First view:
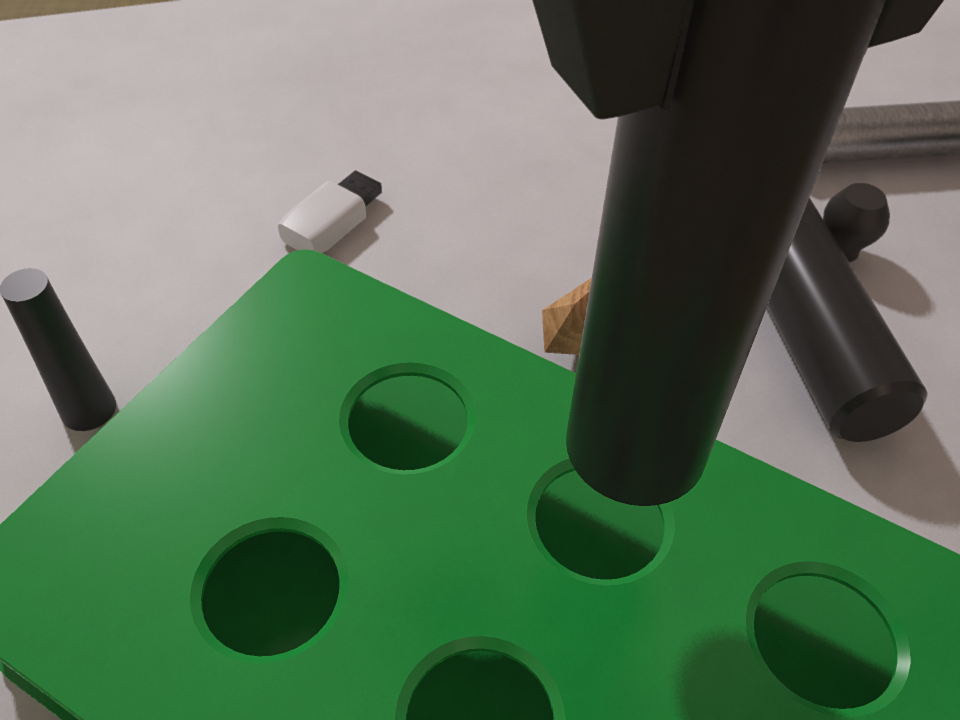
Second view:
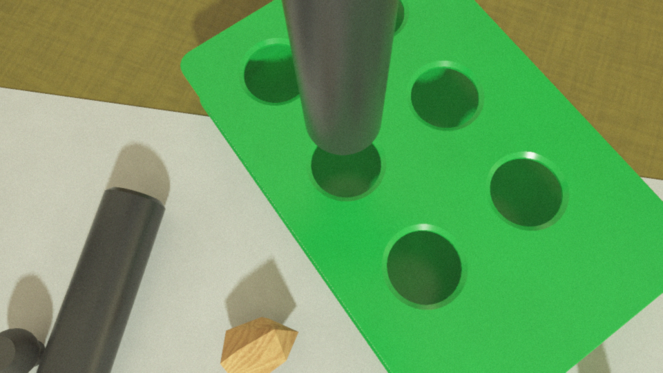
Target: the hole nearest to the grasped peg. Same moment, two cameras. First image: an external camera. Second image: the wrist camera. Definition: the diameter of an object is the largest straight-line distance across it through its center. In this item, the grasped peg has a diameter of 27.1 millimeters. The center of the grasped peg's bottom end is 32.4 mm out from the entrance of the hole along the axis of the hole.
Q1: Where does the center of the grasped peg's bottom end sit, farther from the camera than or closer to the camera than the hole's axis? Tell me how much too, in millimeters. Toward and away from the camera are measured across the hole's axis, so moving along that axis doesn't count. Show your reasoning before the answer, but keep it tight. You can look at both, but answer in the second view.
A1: The second view: bottom at (343, 121), hole at (346, 162)
The first view: bottom at (634, 450), hole at (600, 516)
Let g be the gap along the axis, d the offset away from the second view's camera, and s the offset to the right in the second view
s ≈ -0.8 mm
In the second view it looks 14.7 mm out along the axis: 0.33 g + 0.94 d = 14.7
In the first view it looks 14.1 mm out along the axis: 0.51 g - 0.65 d - 0.56 s = 14.1
Solving: g = 32.3 mm, d = 4.3 mm
Final answer: Farther, 4.3 mm

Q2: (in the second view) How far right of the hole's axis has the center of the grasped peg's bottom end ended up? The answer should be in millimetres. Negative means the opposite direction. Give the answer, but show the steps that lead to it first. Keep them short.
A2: Bottom at (343, 121), hole at (346, 162)
Gap along the axis ≈ 32.4 mm
Pushed straight in, it lands at (343, 153)
Its miss has a component of 1.8 px left
Scale that way ≈ 2.43 px/mm
Offset = 1.8 / 2.43 = 0.7 mm
Final answer: -0.7

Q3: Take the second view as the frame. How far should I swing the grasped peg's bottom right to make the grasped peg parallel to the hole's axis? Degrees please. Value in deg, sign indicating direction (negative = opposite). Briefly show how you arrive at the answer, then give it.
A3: Bottom at (343, 121)
50 mm back along its center line: (341, 45)
If it were straight, that would be at (341, 45)
The difference has a component of 0.0 px right
At about 3.74 px/mm, that's 0.0 / 3.74 = 0.0 mm
Its top leans asin(0.0 / 50) = 0° that way
Final answer: 0

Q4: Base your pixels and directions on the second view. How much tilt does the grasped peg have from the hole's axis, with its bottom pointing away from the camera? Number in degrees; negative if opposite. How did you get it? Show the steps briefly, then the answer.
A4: If it were straight, the grasped peg would be seen about 24° from end-on
It's seen about 24° from end-on
Its top leans 24 - 24 = 0°
Final answer: 0
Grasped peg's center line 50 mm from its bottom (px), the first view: (683, 269)
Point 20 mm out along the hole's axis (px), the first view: (612, 468)
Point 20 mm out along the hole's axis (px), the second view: (345, 144)
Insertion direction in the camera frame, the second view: [0.02, 0.30, 0.95]
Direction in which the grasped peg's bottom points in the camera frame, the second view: [0.02, 0.30, 0.95]
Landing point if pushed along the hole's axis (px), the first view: (612, 530)

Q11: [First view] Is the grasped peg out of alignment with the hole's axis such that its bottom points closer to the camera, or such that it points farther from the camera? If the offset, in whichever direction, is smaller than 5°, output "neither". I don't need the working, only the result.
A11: neither

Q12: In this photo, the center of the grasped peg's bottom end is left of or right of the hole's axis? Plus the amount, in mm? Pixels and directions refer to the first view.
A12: Right, 3.4 mm

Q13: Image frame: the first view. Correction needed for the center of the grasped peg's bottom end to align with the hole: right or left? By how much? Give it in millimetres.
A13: Left, 3.4 mm
